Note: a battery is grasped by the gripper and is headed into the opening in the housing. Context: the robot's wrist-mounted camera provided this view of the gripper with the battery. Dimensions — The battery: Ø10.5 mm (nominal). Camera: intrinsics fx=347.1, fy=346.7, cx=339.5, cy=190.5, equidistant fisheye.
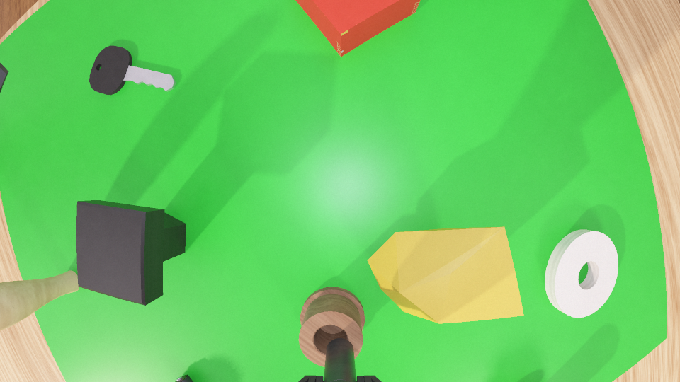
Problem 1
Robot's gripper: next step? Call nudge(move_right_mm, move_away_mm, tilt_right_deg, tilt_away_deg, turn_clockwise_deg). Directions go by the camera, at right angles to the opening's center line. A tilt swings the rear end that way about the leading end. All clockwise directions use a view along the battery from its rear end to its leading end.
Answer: nudge(-3.7, -3.3, 0, 1, 0)
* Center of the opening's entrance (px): (330, 340)
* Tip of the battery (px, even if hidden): (340, 349)
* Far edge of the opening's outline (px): (330, 355)
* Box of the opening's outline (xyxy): [313, 325, 347, 355]
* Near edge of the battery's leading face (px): (340, 338)
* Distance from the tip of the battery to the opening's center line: 5 mm
